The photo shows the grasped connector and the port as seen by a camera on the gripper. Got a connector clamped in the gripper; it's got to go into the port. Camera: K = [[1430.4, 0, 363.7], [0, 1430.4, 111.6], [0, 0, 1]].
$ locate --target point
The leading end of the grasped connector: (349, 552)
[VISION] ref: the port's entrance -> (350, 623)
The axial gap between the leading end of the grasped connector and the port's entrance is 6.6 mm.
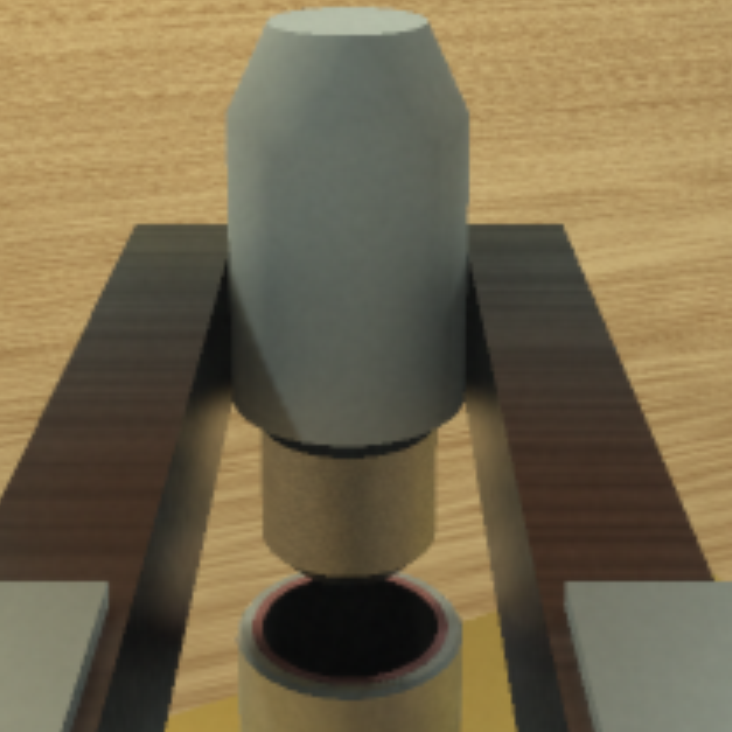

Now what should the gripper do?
It's lined up and straight, so guide it straight in.

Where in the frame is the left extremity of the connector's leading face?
(289, 552)

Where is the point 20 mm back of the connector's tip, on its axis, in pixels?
(348, 320)

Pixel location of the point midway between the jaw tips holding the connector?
(349, 293)

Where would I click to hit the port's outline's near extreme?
(350, 678)

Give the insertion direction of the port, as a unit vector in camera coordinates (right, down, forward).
[0.00, 0.97, 0.24]

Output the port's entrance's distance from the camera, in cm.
12.5 cm

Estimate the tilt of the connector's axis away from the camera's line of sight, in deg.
59

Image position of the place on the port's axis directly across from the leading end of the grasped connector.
(349, 552)

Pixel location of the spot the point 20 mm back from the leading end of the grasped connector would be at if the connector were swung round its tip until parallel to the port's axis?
(348, 320)

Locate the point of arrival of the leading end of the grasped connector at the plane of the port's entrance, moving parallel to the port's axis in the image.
(349, 623)

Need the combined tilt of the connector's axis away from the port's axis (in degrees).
0
